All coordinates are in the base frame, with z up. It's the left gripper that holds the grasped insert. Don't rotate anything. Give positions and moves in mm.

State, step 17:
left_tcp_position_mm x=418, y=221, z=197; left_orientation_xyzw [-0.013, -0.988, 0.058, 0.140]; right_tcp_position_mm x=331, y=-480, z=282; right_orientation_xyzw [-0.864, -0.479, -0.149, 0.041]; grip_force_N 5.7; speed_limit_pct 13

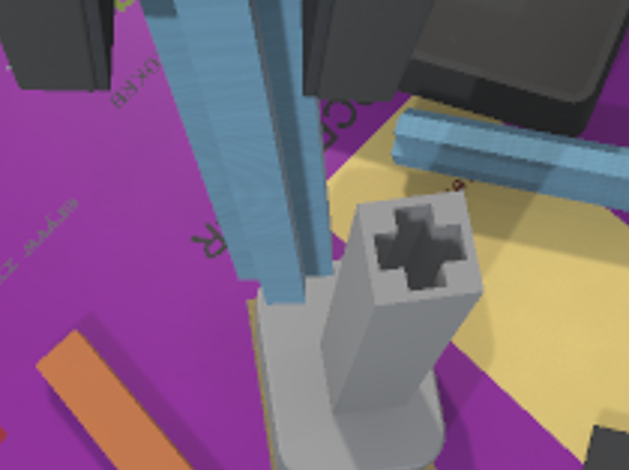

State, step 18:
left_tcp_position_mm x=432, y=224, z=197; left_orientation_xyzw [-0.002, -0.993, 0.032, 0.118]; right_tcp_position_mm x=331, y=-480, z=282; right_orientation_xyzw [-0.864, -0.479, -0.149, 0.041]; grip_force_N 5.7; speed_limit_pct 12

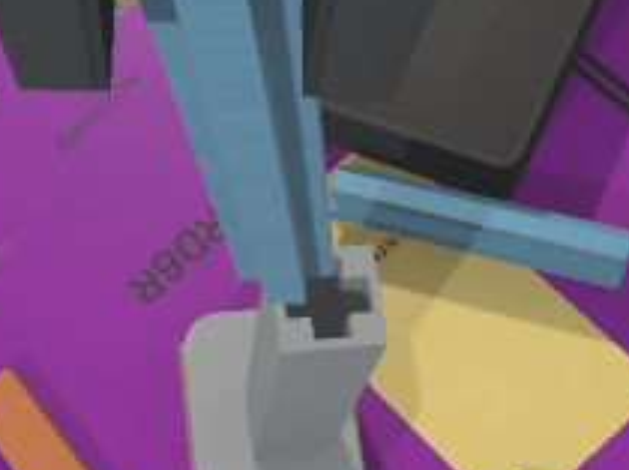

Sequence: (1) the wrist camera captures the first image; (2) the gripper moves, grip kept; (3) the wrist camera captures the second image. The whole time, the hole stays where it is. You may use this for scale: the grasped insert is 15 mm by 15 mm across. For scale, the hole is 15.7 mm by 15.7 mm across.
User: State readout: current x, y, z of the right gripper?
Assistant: x=331, y=-480, z=282
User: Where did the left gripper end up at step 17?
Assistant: x=418, y=221, z=197
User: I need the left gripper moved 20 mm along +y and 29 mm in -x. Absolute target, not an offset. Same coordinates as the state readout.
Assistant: x=403, y=244, z=197
